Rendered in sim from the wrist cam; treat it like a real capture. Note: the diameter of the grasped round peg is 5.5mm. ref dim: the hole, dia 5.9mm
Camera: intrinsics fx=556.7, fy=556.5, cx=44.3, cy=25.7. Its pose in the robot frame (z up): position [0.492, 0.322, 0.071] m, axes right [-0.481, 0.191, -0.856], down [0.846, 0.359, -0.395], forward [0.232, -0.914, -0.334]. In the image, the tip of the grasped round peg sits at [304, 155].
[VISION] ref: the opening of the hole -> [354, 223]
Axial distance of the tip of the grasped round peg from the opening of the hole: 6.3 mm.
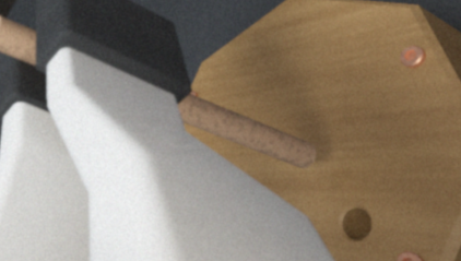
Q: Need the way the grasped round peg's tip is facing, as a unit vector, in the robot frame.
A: [-0.04, 0.01, -1.00]
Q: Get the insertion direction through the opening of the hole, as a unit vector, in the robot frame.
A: [0.00, 0.00, -1.00]
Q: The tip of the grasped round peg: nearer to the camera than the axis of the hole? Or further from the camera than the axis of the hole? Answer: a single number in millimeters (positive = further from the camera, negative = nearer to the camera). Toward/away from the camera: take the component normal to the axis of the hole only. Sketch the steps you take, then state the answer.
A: Tip at [304, 155], hole at [354, 223]
Gap along the axis ≈ 6.3 mm
Pushed straight in, it lands at [325, 164]
Its miss has a component of 48.4 px further from the camera
Scale that way ≈ 4.54 px/mm
Offset = 48.4 / 4.54 = 10.7 mm
Answer: 10.7
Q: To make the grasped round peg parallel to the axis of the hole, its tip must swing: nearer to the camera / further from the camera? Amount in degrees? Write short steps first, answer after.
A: If it were straight, the grasped round peg would be seen about 43° from end-on
It's seen about 44° from end-on
Its back end leans 44 - 43 = 1° further from the camera, so its tip points nearer to the camera
Answer: further, 1°
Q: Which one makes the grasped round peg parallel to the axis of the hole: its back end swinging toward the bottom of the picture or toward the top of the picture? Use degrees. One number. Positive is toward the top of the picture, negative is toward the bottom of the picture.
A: 2
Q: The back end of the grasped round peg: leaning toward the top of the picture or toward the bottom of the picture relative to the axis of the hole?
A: down
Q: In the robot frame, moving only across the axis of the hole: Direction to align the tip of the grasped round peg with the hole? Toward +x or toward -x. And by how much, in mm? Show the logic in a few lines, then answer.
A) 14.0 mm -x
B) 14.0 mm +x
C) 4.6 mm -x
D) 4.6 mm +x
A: Move toward the bottom of the picture ≈ 8.3 mm, along [0.95, 0.31, 0.00]
Move further from the camera ≈ -10.6 mm, along [0.31, -0.95, 0.00]
x: 8.3 × 0.95 + -10.6 × 0.31 = 4.6 mm
Answer: D
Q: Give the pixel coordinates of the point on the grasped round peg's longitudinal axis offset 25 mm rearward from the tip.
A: [208, 116]
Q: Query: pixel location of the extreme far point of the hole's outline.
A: [342, 216]
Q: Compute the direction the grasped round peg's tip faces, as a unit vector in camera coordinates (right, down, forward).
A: [0.88, 0.36, 0.31]
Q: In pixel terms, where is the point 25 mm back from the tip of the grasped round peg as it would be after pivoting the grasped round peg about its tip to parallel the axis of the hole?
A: [212, 113]
